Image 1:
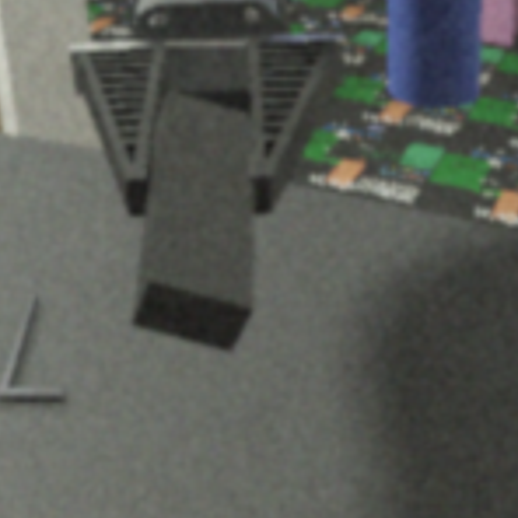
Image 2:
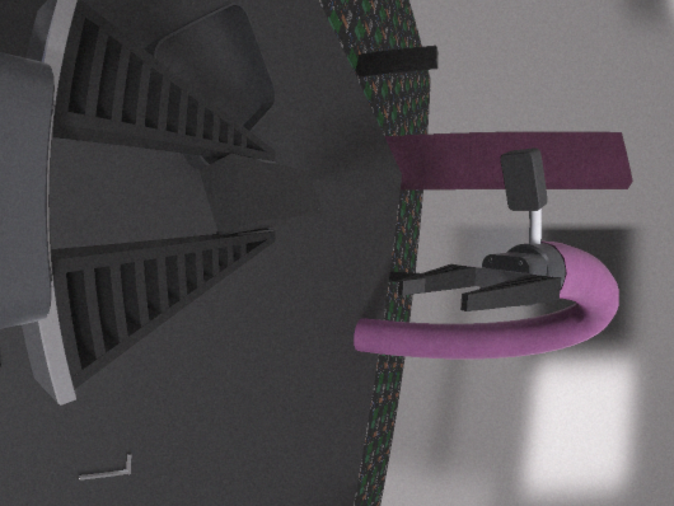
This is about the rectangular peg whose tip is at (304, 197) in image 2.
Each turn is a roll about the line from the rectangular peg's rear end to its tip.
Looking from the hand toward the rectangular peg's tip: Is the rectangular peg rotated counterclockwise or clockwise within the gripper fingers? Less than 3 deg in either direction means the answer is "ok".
counterclockwise
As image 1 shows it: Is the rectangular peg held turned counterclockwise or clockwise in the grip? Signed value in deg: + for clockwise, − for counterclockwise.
21
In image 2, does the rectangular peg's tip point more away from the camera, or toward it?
away
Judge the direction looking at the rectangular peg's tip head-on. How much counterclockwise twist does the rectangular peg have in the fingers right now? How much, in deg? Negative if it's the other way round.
-21
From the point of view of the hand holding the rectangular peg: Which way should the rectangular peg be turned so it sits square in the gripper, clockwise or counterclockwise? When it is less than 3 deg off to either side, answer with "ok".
clockwise
